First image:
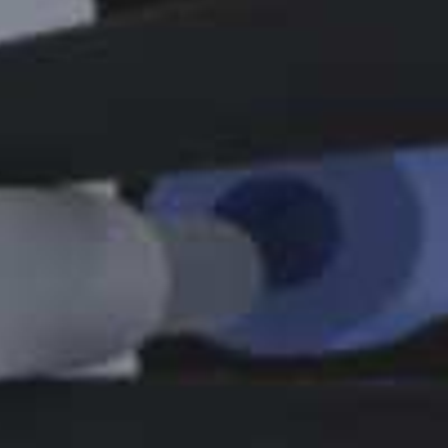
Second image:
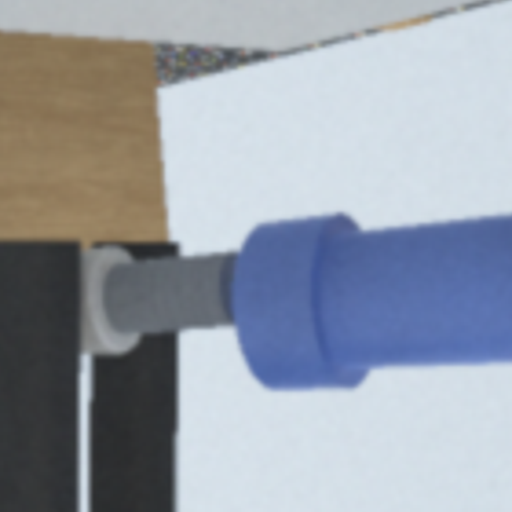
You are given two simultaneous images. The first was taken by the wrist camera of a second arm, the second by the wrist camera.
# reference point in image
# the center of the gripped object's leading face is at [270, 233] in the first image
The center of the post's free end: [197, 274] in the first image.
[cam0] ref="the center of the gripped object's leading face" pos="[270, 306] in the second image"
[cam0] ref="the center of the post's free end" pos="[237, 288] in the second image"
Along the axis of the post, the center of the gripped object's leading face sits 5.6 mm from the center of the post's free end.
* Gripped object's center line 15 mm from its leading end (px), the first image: [367, 231]
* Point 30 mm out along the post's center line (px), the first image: [388, 265]
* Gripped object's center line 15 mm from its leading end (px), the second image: [400, 297]
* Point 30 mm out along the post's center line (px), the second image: [499, 264]
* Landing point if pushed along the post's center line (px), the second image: [227, 310]
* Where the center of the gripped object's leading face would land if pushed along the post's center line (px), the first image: [231, 234]
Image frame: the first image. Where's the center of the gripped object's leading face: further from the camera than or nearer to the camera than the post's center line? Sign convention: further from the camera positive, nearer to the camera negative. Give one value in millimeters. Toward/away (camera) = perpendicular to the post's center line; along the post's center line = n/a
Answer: -3
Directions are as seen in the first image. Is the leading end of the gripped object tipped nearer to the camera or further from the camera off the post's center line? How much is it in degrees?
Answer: 0 degrees
